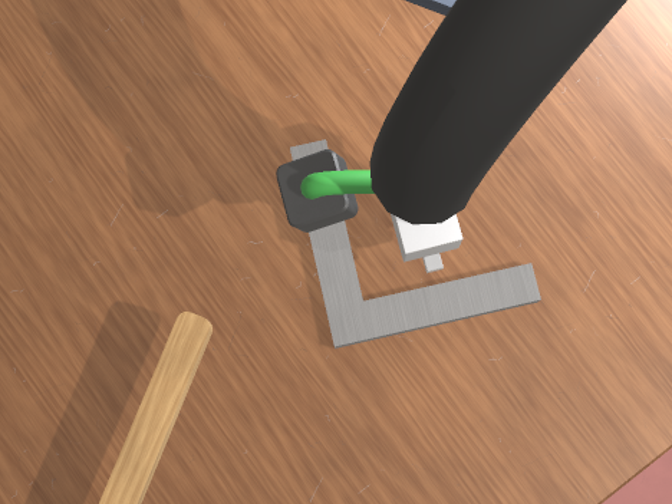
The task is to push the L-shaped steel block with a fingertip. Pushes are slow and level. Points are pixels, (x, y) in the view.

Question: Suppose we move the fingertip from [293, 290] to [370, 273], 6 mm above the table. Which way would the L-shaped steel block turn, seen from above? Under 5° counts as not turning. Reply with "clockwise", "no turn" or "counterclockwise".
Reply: no turn
